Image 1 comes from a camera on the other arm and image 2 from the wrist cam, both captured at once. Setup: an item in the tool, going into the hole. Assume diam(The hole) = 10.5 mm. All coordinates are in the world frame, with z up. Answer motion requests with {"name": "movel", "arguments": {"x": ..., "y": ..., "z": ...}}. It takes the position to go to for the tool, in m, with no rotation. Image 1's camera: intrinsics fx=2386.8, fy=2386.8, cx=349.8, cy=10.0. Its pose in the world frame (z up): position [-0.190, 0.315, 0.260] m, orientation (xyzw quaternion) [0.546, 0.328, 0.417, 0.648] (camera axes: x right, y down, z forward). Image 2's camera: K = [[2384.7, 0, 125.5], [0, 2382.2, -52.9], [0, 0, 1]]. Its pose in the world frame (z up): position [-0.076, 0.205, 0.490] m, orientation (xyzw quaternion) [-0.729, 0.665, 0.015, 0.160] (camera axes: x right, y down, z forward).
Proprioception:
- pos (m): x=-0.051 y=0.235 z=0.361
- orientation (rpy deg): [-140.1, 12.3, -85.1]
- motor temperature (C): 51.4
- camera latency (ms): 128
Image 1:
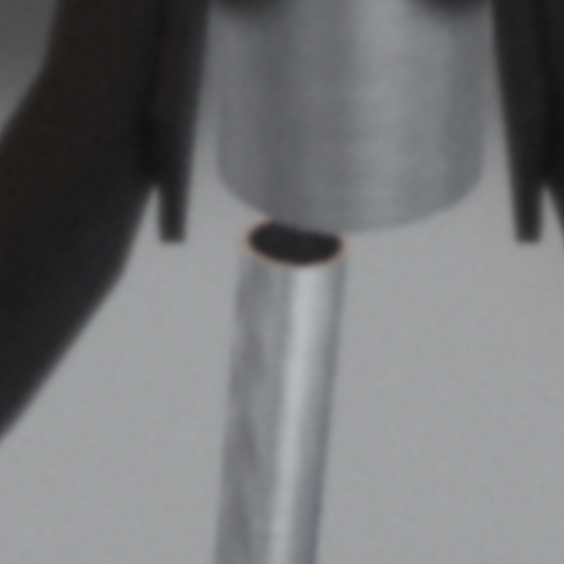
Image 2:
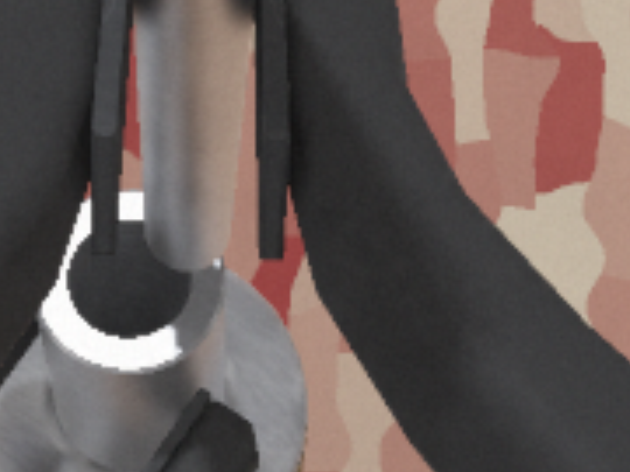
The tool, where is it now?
x=-0.051 y=0.235 z=0.361
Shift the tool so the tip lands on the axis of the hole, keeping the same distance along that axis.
{"name": "movel", "arguments": {"x": -0.053, "y": 0.240, "z": 0.362}}
